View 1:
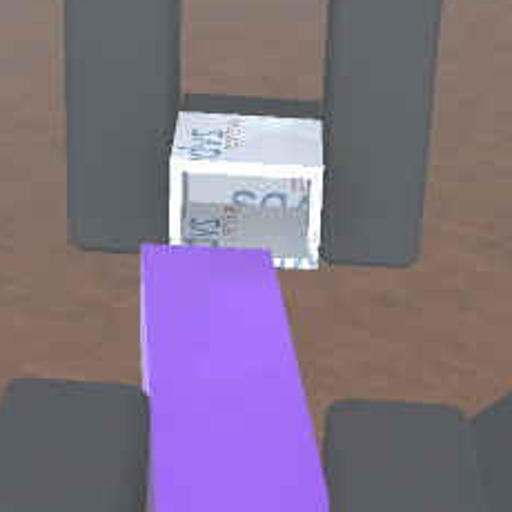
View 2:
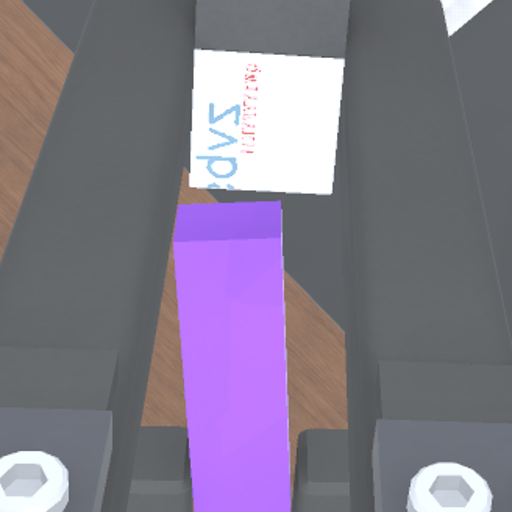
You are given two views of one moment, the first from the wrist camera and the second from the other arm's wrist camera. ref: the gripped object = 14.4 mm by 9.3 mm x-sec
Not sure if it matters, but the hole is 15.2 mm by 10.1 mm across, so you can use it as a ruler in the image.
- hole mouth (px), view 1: (245, 216)
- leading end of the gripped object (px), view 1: (204, 285)
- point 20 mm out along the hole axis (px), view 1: (241, 278)
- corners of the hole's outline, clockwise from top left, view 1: (181, 171), (311, 179), (307, 259), (180, 253)
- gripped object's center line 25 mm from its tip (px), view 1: (216, 375)
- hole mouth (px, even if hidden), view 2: (262, 166)
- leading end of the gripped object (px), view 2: (228, 220)
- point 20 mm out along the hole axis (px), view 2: (254, 290)
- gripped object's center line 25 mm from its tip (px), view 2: (236, 364)
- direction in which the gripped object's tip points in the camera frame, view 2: [0.01, -0.91, -0.42]
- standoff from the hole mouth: 11.7 mm
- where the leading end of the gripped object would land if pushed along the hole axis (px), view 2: (232, 147)
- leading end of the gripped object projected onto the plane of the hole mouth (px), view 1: (209, 248)

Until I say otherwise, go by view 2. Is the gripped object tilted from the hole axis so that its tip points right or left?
left

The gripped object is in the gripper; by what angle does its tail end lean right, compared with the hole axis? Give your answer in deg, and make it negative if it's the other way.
5

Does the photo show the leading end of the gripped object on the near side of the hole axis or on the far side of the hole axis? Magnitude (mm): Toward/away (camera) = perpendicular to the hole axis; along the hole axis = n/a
4.4 mm to the far side

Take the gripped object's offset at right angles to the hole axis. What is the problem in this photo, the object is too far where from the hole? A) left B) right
A

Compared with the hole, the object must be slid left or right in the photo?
Right

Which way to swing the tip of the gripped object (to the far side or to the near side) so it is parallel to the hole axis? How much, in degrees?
1° to the near side

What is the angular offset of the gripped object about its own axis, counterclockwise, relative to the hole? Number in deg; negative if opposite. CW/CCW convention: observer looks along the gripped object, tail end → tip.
-1

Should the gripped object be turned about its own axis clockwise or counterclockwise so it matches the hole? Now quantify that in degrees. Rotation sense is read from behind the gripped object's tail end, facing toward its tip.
1° counterclockwise

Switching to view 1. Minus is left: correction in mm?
3.9 mm
